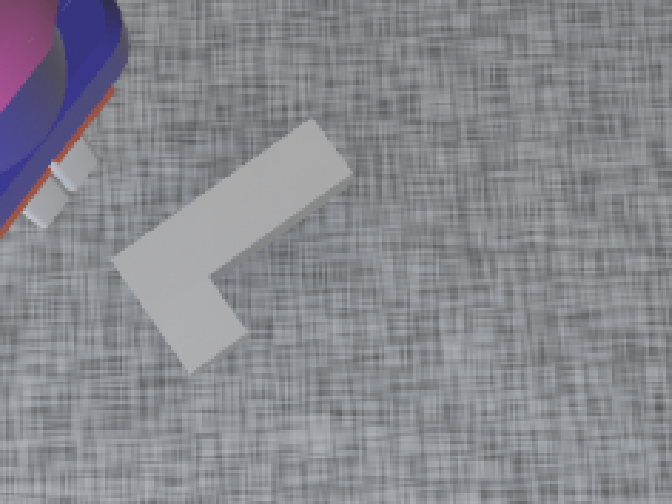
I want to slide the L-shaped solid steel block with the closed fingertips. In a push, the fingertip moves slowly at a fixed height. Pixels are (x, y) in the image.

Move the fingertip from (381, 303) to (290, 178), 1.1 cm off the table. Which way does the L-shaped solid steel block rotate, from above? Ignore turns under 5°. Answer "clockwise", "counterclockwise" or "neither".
counterclockwise
